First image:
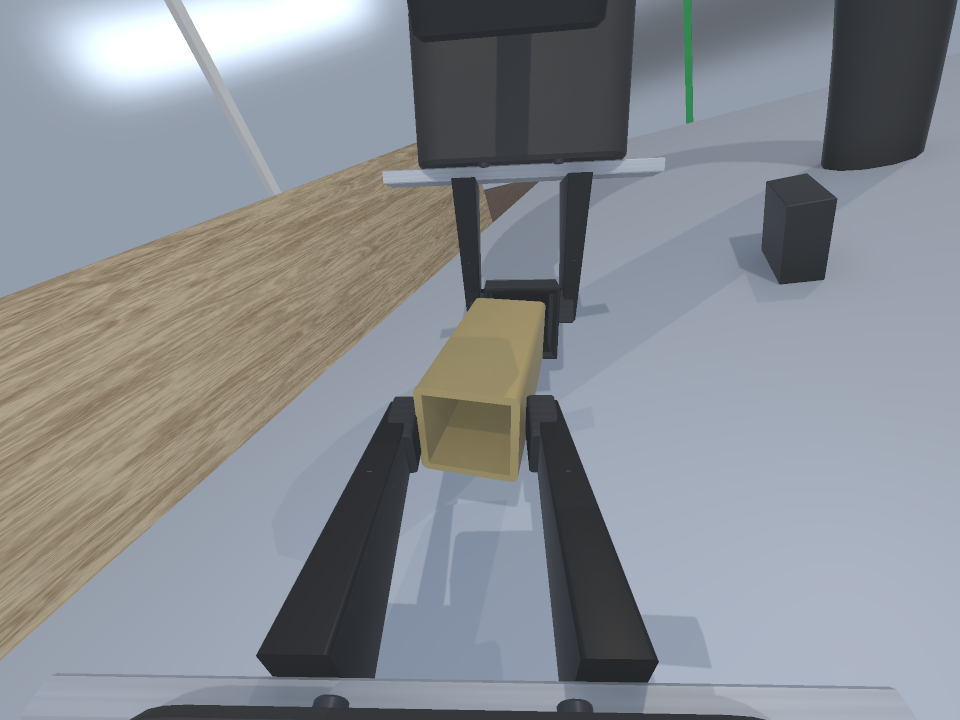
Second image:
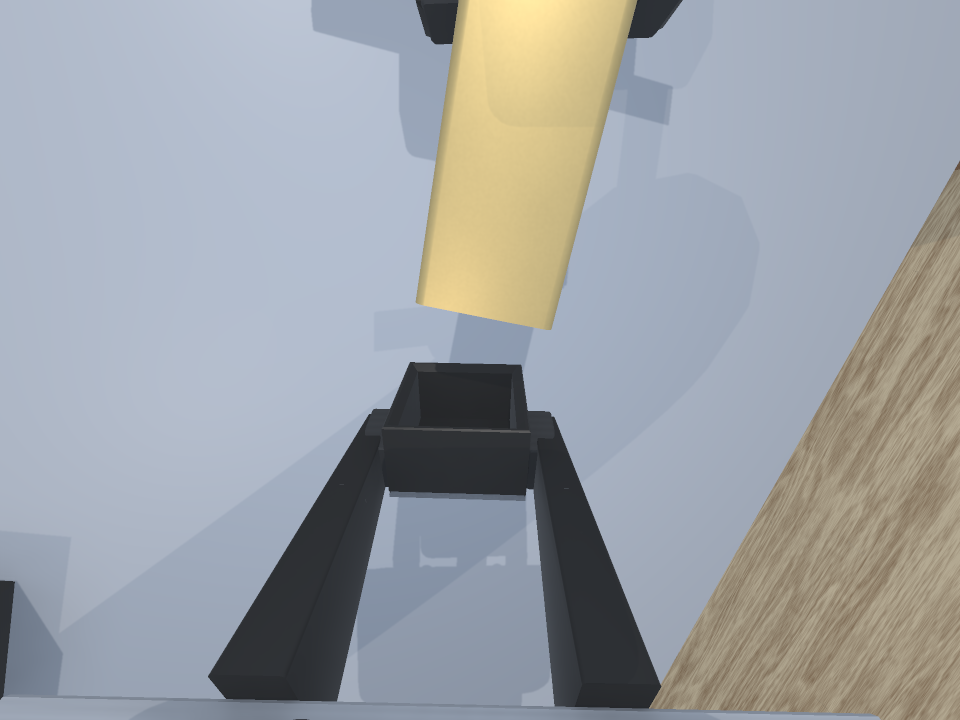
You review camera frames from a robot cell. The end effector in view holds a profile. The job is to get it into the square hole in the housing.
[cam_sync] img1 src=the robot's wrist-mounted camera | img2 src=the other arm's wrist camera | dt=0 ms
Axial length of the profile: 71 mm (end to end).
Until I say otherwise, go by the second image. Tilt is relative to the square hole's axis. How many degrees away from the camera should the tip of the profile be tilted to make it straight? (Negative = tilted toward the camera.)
7°
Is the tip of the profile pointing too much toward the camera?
Yes
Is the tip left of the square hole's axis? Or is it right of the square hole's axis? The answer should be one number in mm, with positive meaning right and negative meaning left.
6.4
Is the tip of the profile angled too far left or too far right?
Too far left
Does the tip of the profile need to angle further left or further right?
Further right
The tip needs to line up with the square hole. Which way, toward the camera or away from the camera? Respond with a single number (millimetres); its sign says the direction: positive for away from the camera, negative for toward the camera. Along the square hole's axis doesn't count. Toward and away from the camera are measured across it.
5.4
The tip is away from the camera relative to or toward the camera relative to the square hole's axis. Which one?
Toward
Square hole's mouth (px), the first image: (521, 324)
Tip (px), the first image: (509, 332)
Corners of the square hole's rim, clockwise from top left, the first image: (490, 294), (553, 294), (551, 353), (491, 353)
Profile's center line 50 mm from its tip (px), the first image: (483, 396)
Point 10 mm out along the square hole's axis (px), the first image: (522, 330)
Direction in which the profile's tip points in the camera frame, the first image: [0.23, -0.48, 0.85]
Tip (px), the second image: (485, 304)
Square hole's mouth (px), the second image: (461, 391)
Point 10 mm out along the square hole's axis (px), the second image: (460, 360)
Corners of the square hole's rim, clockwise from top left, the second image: (417, 366), (512, 368), (517, 423), (396, 420)
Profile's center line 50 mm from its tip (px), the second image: (532, 68)
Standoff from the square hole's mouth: 28.1 mm
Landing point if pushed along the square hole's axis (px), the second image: (483, 401)
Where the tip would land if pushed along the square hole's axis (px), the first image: (508, 315)
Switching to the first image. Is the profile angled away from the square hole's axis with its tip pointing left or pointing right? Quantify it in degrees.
Right, 11°
